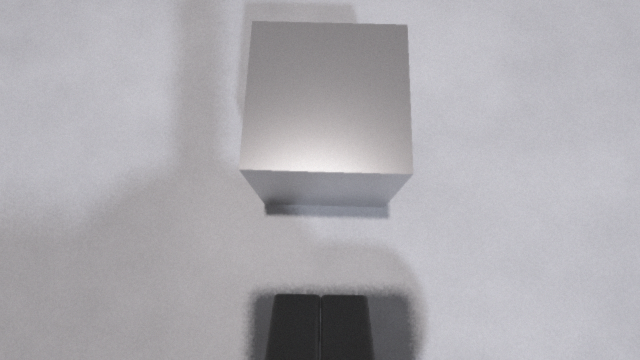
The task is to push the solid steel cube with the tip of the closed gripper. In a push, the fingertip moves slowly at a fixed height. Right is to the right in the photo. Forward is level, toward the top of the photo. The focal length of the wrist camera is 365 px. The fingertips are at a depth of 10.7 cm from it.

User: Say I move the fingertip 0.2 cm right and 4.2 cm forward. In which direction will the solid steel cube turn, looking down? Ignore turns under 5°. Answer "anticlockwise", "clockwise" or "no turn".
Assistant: no turn

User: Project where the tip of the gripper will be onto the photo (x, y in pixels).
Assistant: (325, 166)

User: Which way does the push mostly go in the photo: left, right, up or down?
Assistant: up

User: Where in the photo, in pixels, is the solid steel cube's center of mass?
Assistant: (326, 126)

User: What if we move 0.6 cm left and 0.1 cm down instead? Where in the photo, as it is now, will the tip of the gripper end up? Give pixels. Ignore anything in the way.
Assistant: (299, 303)

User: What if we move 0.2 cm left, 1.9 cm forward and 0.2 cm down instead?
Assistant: (314, 240)

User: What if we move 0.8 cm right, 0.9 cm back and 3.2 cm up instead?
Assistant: (359, 359)
